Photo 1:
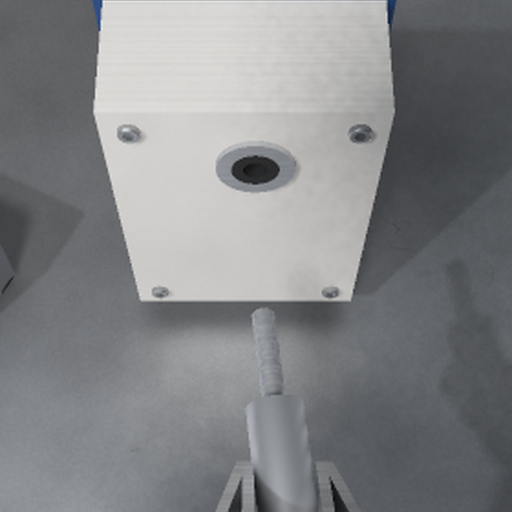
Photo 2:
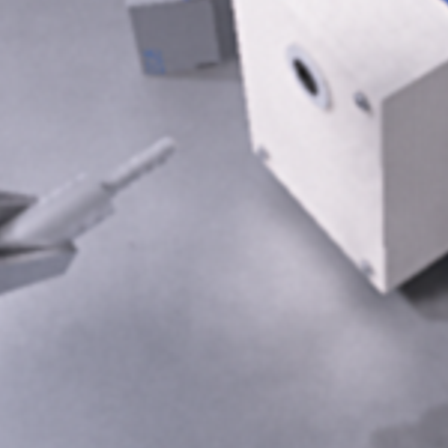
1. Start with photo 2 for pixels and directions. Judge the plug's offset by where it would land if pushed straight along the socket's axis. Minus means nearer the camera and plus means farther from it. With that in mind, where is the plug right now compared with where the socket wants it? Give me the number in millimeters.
-4 mm

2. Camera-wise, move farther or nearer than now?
Farther

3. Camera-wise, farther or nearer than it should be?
Nearer

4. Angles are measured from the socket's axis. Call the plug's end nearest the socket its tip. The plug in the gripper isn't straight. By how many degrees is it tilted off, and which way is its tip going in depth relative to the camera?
6°, tip away from the camera

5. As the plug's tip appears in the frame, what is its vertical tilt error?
Tip tilted up

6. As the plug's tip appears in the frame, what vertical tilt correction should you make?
Tip tilted down

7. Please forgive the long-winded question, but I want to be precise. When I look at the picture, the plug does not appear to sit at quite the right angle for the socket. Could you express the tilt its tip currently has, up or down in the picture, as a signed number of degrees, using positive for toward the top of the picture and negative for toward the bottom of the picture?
+3°

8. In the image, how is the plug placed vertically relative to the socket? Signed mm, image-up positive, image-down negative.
+2 mm
